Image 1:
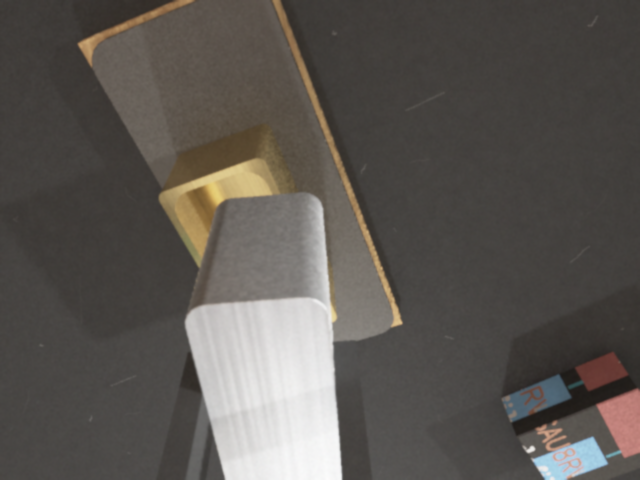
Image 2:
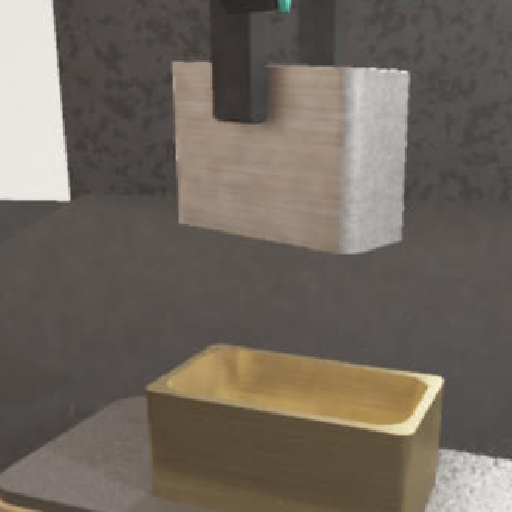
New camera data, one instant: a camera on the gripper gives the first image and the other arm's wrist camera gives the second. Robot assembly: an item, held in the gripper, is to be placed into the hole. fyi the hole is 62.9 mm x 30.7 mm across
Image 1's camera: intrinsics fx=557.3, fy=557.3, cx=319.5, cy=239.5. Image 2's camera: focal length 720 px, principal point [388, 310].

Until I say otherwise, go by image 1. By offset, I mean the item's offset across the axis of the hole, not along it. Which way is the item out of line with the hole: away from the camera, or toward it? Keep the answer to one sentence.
It is out of line toward the camera.
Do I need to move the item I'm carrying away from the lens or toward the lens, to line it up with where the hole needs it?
I need to move it away from the lens.
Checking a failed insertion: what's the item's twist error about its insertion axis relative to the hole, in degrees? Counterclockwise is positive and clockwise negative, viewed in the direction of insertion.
-16.2°
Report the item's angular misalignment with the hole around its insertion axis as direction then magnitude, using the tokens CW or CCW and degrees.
CW 16.2
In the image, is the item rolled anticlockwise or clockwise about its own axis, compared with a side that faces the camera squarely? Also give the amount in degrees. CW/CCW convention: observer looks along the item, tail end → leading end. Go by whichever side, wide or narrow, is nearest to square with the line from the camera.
Anticlockwise, 8.9 deg
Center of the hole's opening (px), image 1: [254, 262]
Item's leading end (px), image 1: [279, 292]
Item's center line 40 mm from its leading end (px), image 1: [273, 412]
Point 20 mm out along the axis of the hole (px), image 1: [249, 299]
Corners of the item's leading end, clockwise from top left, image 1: [211, 199], [320, 190], [335, 368], [246, 375]
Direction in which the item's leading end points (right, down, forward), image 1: [-0.03, -0.53, 0.85]
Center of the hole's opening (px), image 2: [299, 383]
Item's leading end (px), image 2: [287, 230]
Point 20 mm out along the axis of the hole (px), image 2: [300, 308]
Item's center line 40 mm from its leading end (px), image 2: [287, 68]
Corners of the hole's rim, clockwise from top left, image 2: [156, 387], [218, 347], [434, 379], [403, 429]
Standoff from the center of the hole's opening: 0.036 m
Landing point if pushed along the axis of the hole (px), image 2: [287, 358]
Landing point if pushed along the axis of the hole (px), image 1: [283, 224]
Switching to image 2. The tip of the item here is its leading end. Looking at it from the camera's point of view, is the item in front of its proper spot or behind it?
behind
